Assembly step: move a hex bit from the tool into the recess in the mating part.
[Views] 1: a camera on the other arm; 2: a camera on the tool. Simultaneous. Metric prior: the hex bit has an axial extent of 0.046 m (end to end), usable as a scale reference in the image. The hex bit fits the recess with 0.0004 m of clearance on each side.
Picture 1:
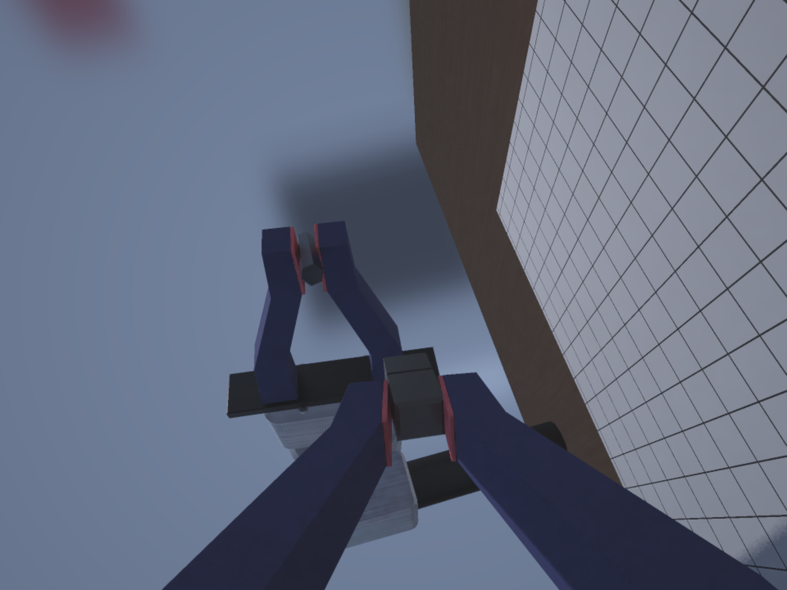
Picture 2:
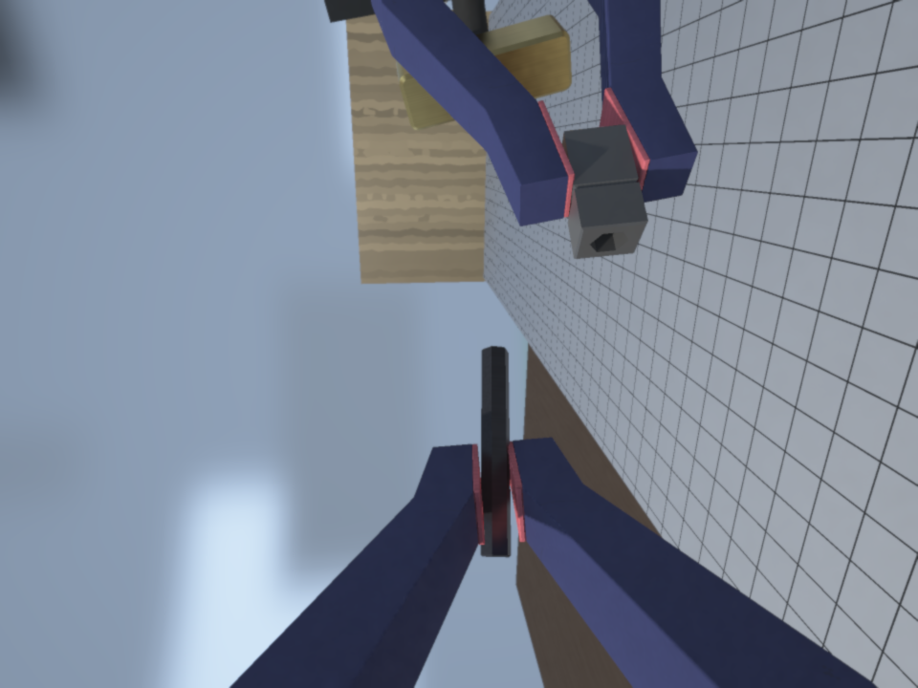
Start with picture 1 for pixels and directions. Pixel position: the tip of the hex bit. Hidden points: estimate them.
(312, 275)
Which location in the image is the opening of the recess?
(405, 371)
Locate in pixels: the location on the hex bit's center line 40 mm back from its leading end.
(305, 243)
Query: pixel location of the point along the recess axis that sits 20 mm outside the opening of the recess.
(395, 341)
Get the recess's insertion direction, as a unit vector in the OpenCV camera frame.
[0.13, 0.34, -0.93]
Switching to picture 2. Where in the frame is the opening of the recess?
(609, 242)
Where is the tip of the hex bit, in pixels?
(495, 349)
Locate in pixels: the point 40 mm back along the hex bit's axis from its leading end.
(495, 526)
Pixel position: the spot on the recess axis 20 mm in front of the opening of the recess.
(628, 338)
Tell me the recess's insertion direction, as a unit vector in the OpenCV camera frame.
[-0.07, -0.93, 0.37]
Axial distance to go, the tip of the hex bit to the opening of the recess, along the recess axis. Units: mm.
9 mm
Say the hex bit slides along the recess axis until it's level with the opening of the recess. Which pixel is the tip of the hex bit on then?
(491, 316)
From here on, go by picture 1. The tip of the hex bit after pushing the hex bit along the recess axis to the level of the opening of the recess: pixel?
(311, 285)
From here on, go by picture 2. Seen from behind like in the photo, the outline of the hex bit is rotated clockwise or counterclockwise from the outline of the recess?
clockwise
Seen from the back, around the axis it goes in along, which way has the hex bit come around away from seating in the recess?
Clockwise
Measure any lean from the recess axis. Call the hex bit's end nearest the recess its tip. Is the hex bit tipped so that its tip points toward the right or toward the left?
Its tip points toward the right.
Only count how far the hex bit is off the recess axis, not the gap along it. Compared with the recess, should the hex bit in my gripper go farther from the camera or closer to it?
It should go closer to the camera.
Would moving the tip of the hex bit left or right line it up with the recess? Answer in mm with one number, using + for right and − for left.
27
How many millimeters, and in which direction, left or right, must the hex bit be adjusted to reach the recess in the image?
27 mm, right
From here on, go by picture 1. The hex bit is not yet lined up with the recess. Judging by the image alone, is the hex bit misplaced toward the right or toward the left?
Toward the left
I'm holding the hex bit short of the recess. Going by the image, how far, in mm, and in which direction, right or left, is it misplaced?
22 mm, left
